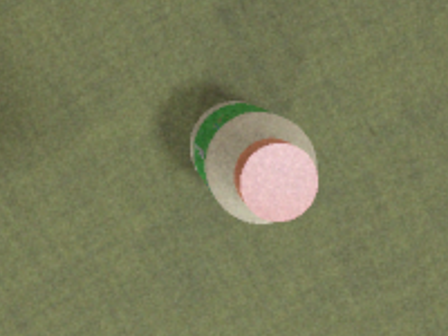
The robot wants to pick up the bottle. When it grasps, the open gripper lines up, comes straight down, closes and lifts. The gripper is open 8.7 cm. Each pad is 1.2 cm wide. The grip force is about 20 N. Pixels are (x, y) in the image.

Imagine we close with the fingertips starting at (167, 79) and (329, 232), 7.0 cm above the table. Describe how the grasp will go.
It's held firmly, and lifts cleanly.
